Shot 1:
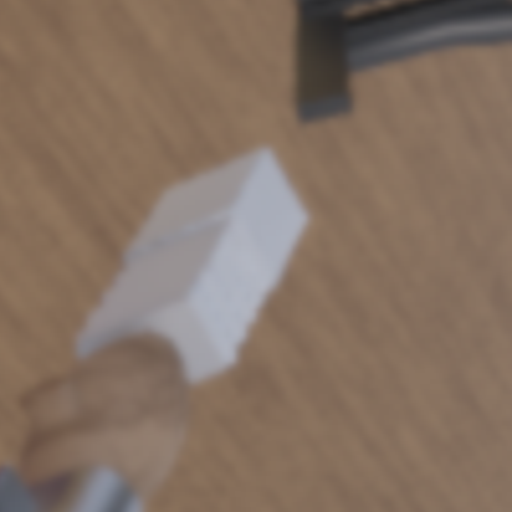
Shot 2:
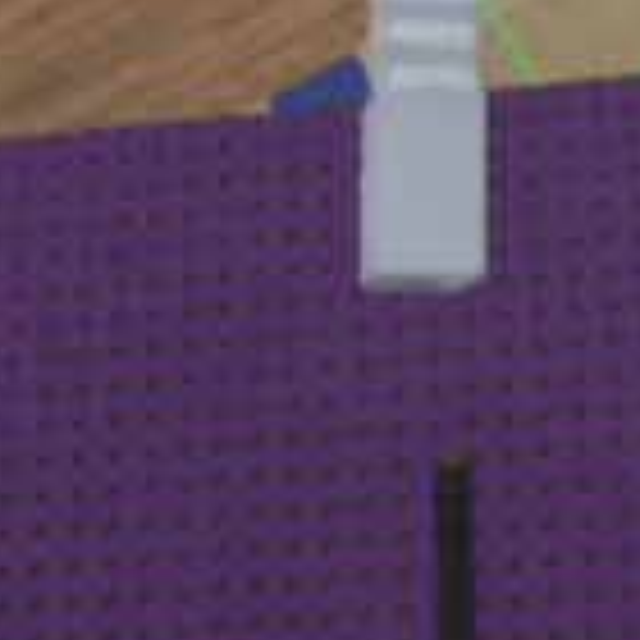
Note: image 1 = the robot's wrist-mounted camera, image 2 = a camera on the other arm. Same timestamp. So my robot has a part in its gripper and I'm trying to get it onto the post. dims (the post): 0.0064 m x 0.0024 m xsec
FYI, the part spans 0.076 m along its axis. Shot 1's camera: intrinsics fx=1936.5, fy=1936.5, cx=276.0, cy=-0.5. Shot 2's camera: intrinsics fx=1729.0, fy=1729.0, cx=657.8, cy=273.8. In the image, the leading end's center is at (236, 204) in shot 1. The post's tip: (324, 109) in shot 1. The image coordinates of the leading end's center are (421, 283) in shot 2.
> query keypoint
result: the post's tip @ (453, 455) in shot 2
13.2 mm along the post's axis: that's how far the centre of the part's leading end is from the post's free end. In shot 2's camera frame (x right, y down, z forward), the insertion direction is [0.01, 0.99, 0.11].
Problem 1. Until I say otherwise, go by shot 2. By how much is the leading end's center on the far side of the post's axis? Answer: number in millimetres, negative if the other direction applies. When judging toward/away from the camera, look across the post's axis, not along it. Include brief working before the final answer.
Shot 2: leading end at (421, 283), post at (453, 455)
Shot 1: leading end at (236, 204), post at (324, 109)
Let g be the gap along the axis, d the offset away from shot 2's camera, and s the offset to the right in shot 2
s ≈ -2.4 mm
In shot 2 it looks 15.3 mm out along the axis: 0.98 g + 0.22 d = 15.3
In shot 1 it looks -10.0 mm across the axis (right is positive): -0.95 d - 0.33 s = -10.0
Solving: g = 13.1 mm, d = 11.4 mm
=> +11.4

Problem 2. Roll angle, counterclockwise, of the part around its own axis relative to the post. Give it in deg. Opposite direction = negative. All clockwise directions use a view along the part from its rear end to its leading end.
+15

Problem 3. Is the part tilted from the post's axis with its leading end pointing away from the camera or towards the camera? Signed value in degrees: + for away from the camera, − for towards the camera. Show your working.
If it were straight, the part would be seen about 83° from end-on
It's seen about 96° from end-on
Its rear end leans 96 - 83 = 13° away from the camera, so its leading end points towards the camera
=> -13
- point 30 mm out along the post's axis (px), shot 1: (327, 208)
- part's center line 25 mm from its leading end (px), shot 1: (174, 312)
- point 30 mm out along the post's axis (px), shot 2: (446, 93)
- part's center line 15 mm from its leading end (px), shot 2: (422, 116)
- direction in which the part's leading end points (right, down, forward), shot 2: [0.01, 0.99, -0.10]
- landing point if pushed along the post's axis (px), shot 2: (424, 428)
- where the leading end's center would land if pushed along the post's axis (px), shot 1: (239, 161)

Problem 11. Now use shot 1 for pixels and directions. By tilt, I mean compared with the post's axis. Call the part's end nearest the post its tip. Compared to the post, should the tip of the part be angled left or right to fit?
Left.
